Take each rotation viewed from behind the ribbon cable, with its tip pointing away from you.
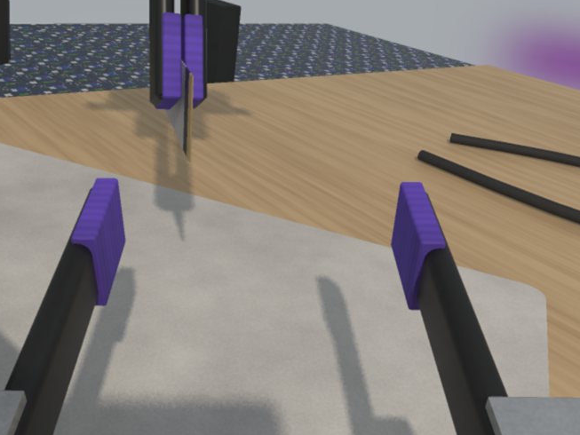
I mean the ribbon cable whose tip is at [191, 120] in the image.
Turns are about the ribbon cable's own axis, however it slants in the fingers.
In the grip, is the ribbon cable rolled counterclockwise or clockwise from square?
clockwise
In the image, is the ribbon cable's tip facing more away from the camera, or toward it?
toward
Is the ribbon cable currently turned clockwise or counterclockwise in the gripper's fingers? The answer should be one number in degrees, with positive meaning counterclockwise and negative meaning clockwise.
-3
